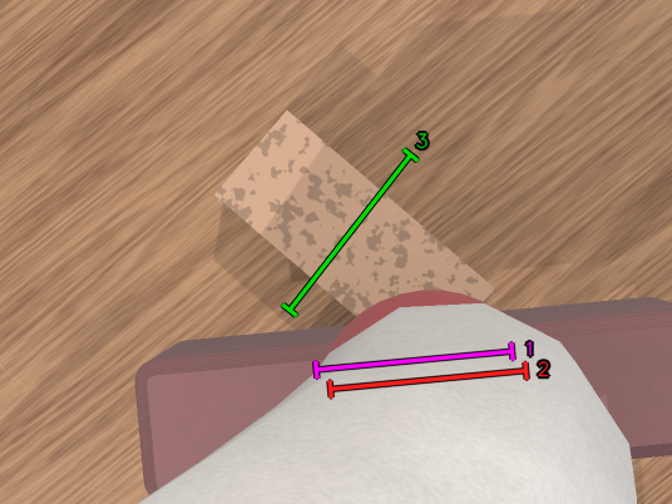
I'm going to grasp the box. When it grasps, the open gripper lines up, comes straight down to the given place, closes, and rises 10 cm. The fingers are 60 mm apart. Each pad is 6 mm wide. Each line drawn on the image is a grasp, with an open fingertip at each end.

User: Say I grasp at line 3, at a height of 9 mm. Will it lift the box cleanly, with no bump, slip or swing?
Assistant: Yes
